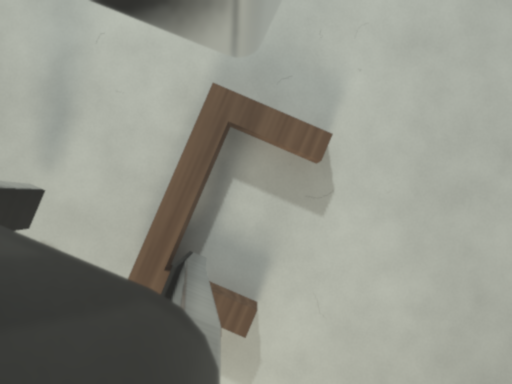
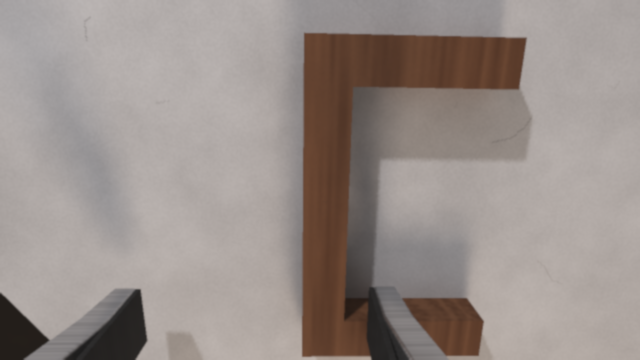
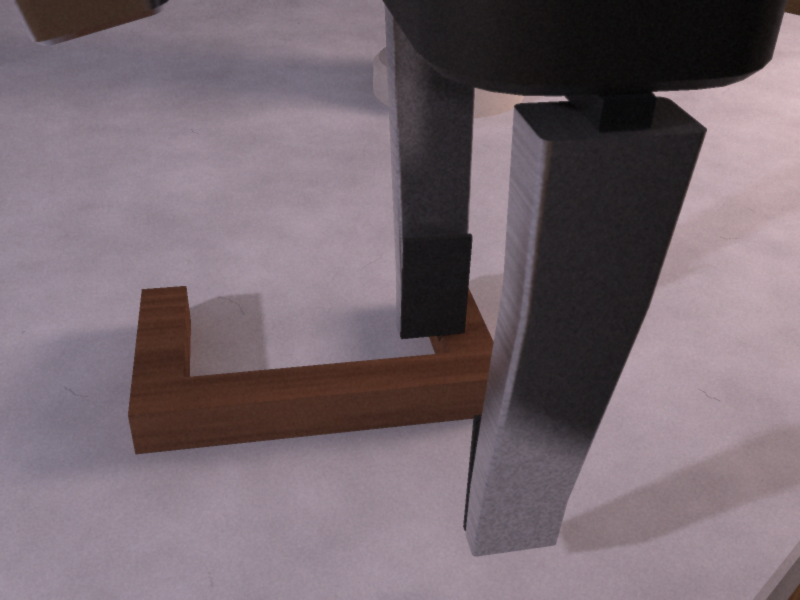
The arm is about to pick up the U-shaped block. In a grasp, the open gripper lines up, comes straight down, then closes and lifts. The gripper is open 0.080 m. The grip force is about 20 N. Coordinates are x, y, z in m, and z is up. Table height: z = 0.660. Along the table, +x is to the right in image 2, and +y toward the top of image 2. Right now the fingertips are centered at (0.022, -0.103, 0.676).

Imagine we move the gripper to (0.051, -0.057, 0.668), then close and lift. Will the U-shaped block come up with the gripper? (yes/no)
yes
